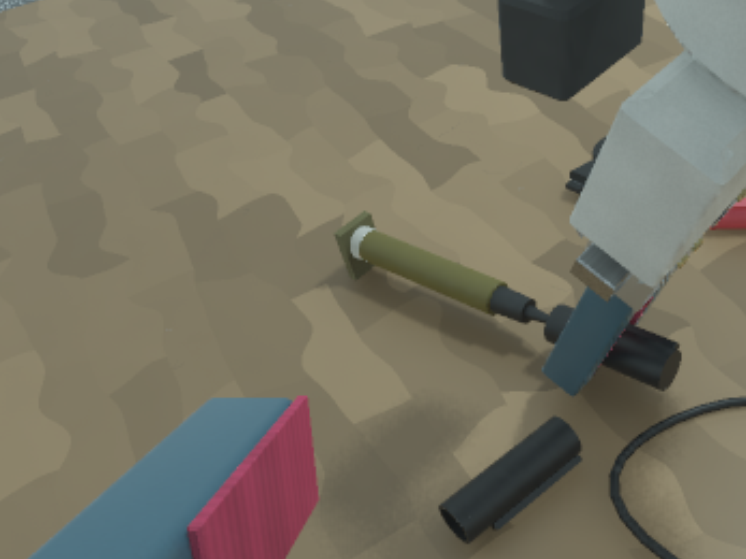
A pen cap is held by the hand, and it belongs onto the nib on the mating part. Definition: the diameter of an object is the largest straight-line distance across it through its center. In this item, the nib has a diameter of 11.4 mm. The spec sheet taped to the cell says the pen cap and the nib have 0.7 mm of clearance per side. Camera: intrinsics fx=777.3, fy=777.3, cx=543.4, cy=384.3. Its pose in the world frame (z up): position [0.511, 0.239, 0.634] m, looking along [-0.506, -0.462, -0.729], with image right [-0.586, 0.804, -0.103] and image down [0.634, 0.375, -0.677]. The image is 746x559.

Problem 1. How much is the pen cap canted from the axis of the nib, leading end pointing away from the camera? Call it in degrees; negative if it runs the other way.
0
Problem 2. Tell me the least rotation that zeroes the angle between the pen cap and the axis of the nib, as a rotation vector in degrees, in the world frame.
[0, 0, 0]
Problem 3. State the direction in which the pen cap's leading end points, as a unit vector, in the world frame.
[0.00, -1.00, 0.00]
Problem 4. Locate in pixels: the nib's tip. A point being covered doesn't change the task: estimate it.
(549, 320)
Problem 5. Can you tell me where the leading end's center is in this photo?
(555, 322)
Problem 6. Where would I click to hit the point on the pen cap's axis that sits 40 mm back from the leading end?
(646, 360)
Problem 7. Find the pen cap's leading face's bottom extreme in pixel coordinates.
(547, 341)
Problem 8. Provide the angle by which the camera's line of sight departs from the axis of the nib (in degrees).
61 degrees
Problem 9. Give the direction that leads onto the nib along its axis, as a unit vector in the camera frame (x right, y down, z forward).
[-0.80, -0.37, 0.46]
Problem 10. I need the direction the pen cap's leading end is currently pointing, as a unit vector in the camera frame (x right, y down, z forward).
[-0.80, -0.37, 0.46]
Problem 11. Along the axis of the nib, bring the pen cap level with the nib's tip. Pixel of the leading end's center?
(549, 320)
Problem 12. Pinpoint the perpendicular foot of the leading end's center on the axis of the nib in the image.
(555, 322)
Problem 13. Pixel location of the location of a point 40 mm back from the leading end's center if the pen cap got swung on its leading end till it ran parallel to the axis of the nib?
(646, 360)
